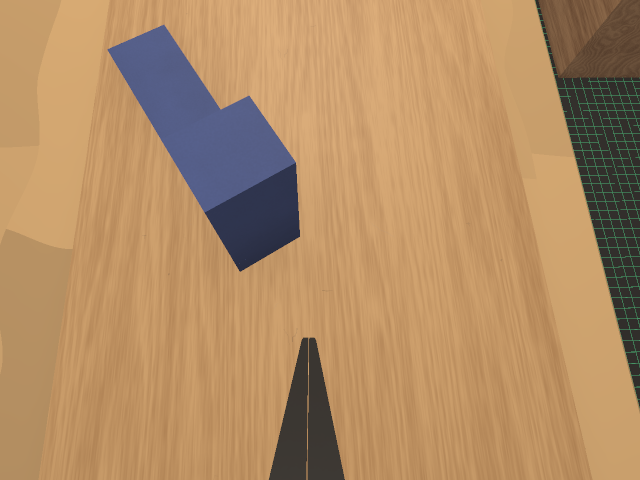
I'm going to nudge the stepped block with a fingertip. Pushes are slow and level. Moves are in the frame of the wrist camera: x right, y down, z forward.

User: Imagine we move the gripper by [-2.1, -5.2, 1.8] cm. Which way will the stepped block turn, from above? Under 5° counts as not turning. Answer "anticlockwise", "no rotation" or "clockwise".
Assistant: no rotation

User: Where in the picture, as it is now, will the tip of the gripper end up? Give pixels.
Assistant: [249, 179]
